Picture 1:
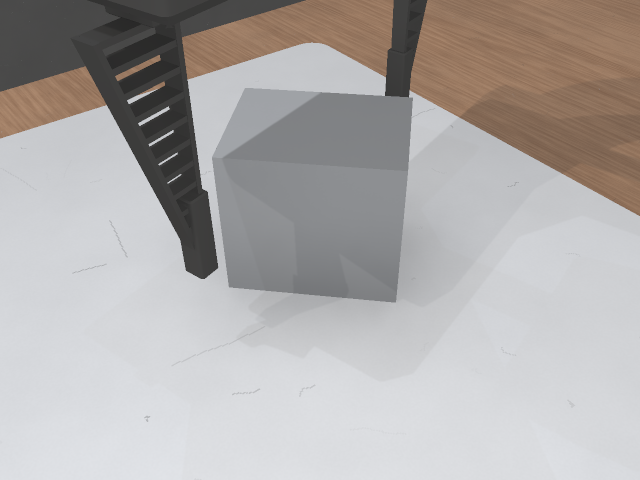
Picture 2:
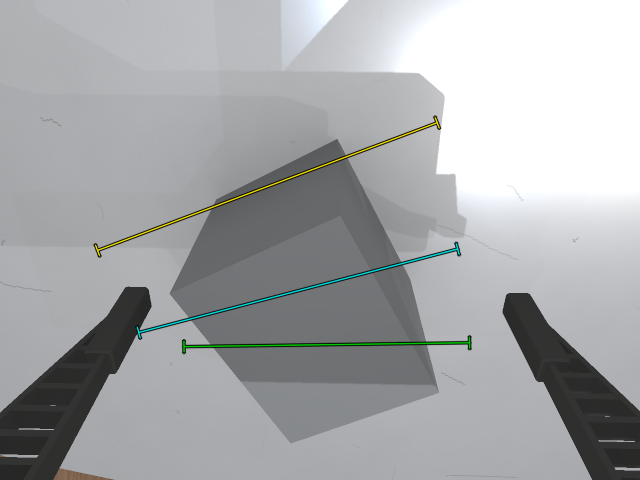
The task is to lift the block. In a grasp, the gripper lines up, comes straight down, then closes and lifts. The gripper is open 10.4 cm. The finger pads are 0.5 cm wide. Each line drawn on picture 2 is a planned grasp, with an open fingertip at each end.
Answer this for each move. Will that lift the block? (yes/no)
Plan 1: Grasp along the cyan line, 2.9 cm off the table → yes
